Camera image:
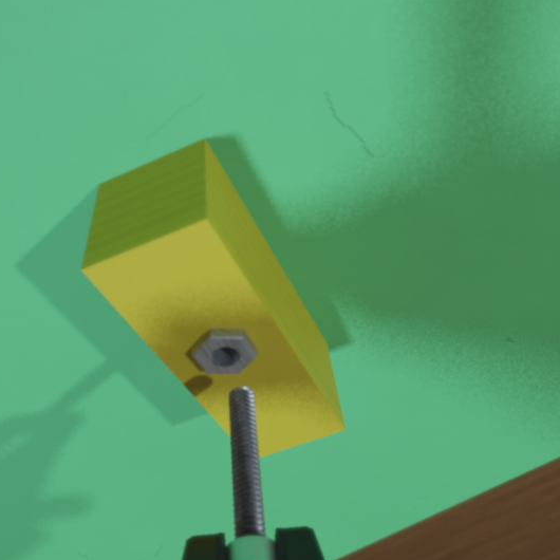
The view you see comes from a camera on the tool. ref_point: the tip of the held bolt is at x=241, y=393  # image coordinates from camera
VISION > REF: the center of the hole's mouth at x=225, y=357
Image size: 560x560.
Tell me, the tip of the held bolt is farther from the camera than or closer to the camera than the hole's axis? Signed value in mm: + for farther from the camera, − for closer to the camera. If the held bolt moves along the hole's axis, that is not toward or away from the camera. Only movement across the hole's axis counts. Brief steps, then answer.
Tip at x=241, y=393, hole at x=225, y=357
Gap along the axis ≈ 7.0 mm
Pushed straight in, it lands at x=239, y=363
Its miss has a component of 7.8 px farther from the camera
Scale that way ≈ 3.26 px/mm
Offset = 7.8 / 3.26 = 2.4 mm
Final answer: 2.4
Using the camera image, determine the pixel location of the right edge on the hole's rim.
x=240, y=355
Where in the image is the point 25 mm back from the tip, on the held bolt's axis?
x=249, y=527
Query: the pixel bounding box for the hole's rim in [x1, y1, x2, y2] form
[209, 347, 240, 366]
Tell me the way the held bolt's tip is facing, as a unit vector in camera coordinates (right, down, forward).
[-0.08, -0.60, 0.79]
